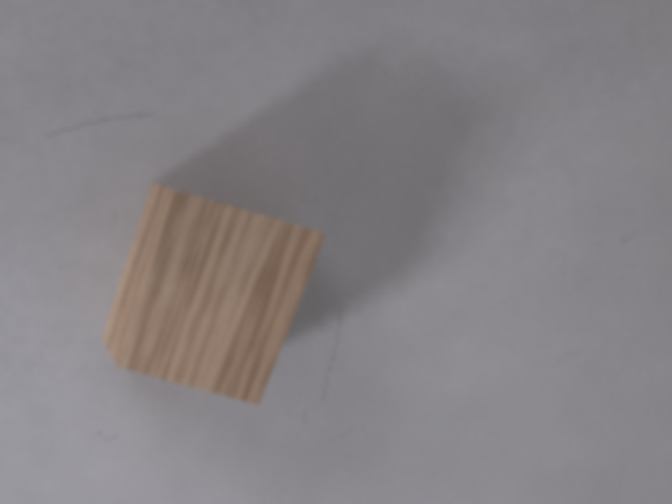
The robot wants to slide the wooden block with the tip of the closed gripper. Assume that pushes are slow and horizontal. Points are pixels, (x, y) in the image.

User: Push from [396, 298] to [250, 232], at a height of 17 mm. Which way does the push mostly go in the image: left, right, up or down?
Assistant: left

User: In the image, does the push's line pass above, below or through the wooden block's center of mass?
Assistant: Above it

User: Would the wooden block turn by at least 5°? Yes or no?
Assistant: Yes
